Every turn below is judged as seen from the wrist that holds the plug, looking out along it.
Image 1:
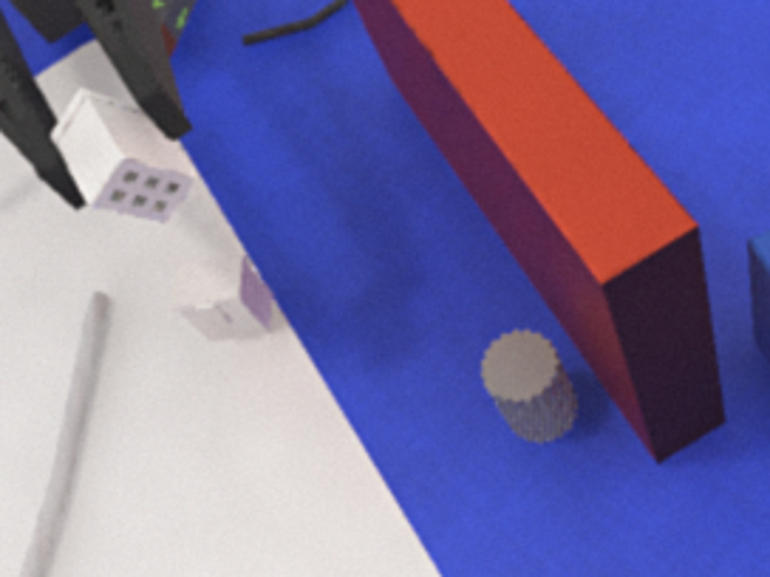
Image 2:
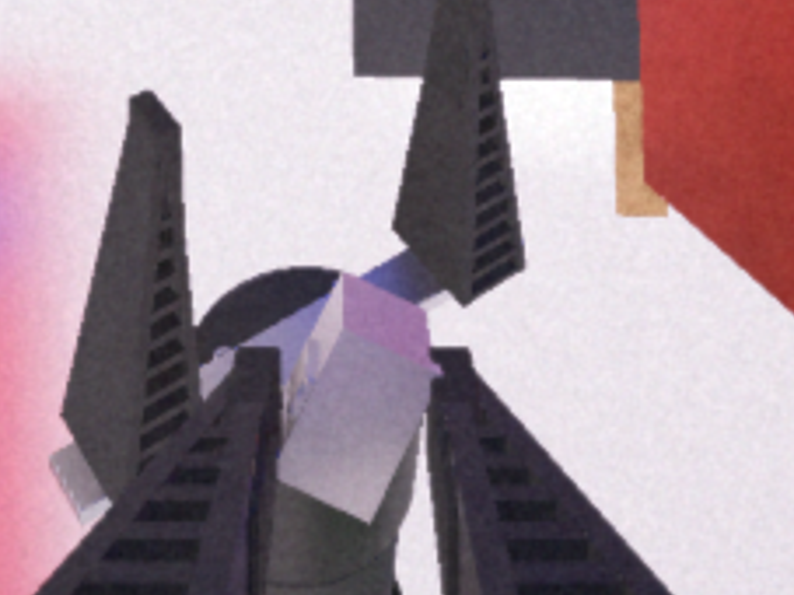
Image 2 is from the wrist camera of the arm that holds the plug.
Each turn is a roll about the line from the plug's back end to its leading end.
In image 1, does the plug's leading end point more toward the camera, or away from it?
Toward
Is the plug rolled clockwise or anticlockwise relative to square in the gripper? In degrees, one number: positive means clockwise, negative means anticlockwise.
+26
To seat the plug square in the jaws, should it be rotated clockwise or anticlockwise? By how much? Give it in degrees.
Anticlockwise, 26°
